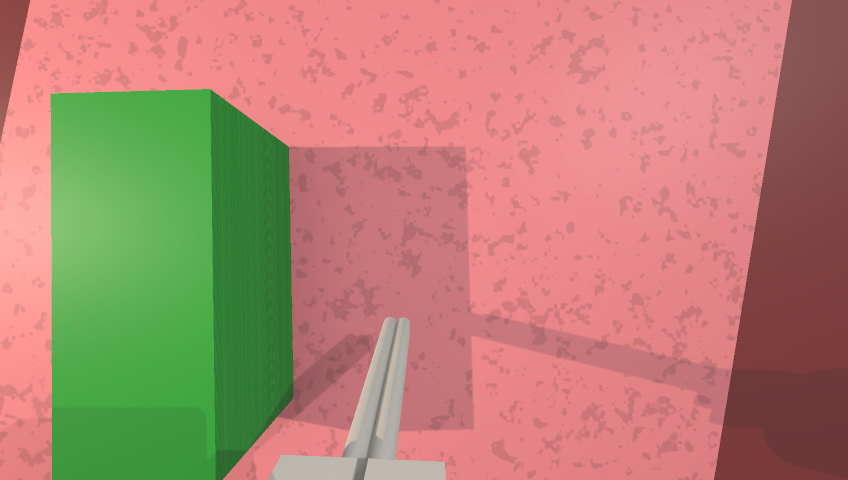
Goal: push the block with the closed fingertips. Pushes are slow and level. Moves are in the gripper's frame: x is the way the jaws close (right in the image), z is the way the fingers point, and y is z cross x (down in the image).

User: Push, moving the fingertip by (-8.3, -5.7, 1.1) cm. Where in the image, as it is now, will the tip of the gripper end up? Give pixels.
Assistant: (220, 191)

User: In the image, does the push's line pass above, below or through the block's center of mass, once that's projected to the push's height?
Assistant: Above it

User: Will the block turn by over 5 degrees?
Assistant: Yes
